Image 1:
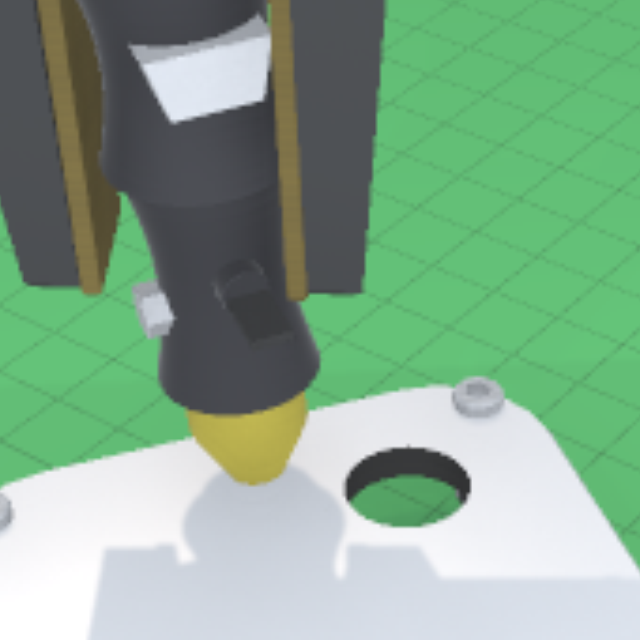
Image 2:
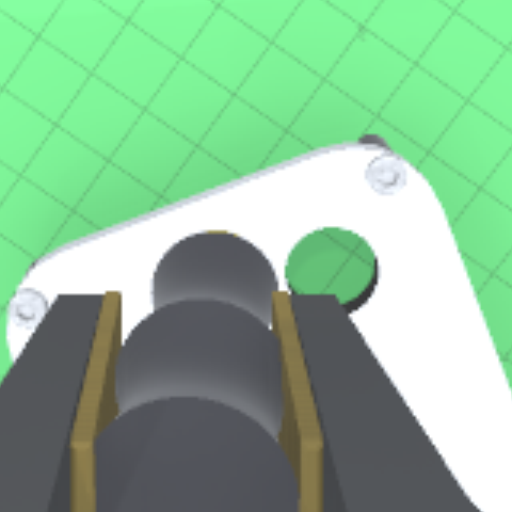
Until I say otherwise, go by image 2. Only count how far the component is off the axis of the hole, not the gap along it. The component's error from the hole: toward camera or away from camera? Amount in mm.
Toward camera, 4.8 mm.
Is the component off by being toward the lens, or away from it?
Toward the lens, 4.8 mm.
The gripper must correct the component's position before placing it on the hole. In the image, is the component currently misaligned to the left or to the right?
To the left
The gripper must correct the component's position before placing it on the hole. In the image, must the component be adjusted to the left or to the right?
To the right
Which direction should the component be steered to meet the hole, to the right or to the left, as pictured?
It should be steered to the right.
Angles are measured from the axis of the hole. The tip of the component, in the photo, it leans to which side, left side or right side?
right
